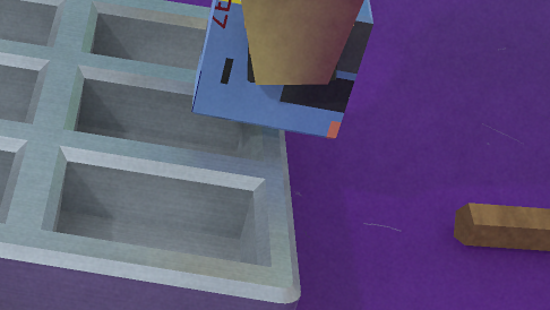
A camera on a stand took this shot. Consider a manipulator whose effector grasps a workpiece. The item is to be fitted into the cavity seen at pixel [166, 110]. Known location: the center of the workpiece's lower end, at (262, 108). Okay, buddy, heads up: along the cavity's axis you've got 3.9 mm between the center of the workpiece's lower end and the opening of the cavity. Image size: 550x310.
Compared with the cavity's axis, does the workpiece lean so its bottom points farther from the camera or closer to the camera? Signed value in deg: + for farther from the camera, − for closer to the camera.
0
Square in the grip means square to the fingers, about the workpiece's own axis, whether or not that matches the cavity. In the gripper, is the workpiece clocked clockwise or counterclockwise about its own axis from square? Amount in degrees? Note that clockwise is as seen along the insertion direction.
Clockwise, 2°
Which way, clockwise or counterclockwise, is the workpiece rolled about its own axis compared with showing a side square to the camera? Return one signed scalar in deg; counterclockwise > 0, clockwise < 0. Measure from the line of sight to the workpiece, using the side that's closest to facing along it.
7
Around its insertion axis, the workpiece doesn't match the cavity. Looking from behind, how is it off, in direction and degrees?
Clockwise by 2°
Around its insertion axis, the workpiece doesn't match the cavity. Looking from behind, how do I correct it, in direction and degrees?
Counter-clockwise by 2°
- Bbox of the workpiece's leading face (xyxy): [195, 79, 330, 138]
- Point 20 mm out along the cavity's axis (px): (183, 24)
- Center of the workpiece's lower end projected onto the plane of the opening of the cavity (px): (258, 124)
